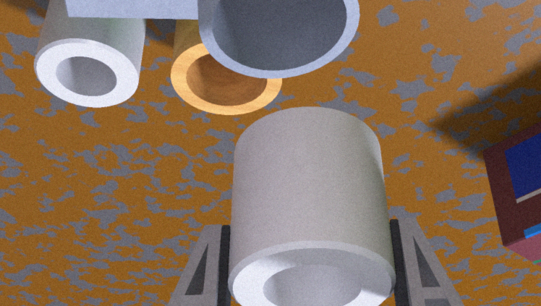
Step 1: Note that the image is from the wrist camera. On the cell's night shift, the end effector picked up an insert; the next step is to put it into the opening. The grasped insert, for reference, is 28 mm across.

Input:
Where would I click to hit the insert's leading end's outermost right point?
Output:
(380, 151)

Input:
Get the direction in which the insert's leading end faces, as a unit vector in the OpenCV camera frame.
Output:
[-0.02, -0.79, 0.61]

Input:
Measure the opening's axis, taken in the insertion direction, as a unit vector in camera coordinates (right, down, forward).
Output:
[-0.11, -0.83, 0.54]

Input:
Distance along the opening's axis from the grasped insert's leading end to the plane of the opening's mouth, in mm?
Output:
33.9 mm

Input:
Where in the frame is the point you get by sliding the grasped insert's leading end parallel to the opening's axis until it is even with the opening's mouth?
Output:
(288, 30)

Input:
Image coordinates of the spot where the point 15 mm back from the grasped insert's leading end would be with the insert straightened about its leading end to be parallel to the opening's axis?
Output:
(317, 225)

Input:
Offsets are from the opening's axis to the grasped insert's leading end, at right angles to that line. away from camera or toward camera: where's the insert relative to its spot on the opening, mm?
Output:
away from camera, 2.0 mm

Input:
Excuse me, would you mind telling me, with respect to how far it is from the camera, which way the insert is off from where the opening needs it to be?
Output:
Too far from the camera

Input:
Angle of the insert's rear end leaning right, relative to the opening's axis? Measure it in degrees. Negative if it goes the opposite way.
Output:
-5

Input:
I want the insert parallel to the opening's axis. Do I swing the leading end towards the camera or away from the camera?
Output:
towards

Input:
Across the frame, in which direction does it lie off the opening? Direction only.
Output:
right
